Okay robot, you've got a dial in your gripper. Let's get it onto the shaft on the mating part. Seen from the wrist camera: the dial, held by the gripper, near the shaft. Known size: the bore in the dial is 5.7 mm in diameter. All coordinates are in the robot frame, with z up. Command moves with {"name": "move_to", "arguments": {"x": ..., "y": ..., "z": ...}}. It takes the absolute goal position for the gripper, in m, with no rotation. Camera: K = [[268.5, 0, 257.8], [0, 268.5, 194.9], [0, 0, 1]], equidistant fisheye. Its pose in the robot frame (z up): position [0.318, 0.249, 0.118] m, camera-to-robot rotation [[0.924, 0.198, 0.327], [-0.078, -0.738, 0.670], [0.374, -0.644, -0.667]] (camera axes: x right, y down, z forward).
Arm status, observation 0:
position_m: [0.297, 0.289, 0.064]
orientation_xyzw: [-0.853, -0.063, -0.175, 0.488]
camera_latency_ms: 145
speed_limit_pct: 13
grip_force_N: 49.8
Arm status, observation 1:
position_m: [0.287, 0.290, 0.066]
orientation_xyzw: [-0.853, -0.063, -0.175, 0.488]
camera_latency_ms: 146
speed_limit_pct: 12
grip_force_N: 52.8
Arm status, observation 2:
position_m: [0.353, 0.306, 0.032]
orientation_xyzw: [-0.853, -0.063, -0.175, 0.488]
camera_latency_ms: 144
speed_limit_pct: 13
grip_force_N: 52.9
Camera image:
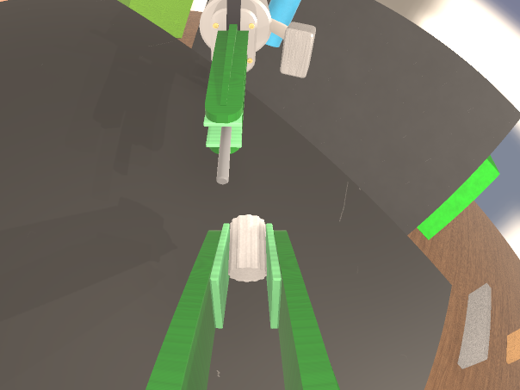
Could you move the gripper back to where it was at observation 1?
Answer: {"name": "move_to", "arguments": {"x": 0.287, "y": 0.290, "z": 0.066}}
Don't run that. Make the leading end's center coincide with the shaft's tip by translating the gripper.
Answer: {"name": "move_to", "arguments": {"x": 0.341, "y": 0.324, "z": 0.035}}
